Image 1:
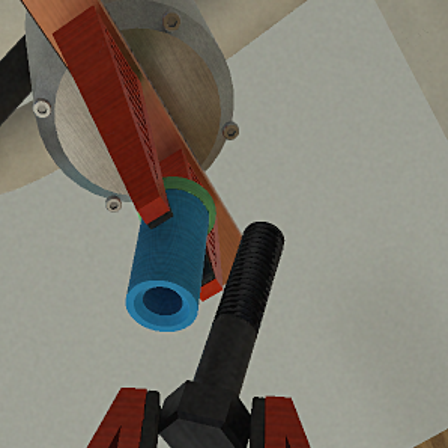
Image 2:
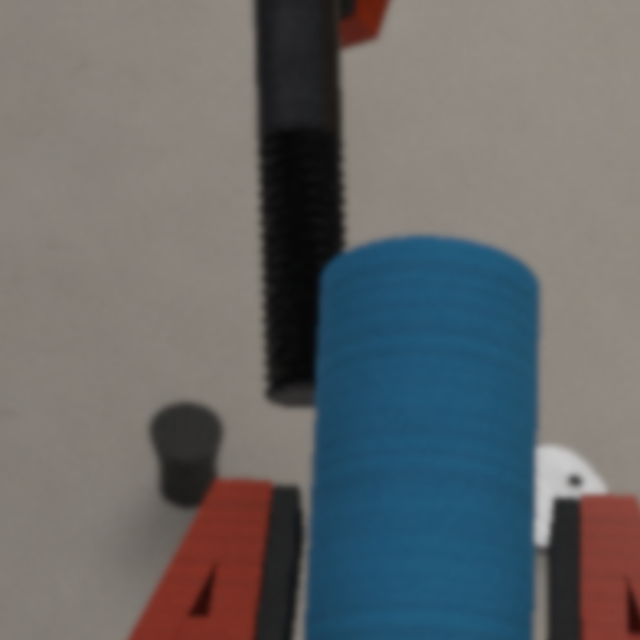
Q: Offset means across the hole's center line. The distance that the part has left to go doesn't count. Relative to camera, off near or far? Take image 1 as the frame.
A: Near
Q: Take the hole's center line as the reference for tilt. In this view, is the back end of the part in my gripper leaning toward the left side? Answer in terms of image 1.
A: Yes
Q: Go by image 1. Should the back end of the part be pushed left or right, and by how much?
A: Right, 10°
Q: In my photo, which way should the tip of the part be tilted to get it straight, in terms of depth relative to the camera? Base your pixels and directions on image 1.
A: Away from the camera
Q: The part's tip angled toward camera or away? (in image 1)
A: toward
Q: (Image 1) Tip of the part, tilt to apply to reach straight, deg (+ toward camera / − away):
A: -2°
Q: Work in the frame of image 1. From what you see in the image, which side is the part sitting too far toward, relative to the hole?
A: The right
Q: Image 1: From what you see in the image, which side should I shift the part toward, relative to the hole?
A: The left
